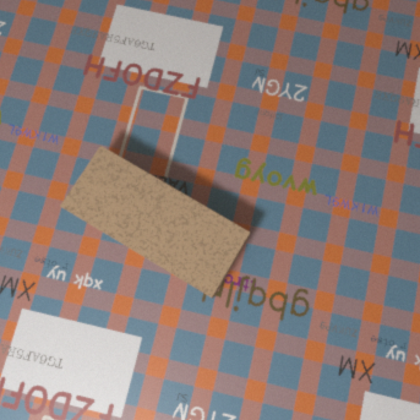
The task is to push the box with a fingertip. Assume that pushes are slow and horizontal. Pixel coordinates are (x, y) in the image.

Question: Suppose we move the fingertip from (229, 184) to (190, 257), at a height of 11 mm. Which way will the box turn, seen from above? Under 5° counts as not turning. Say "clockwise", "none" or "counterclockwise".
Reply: clockwise
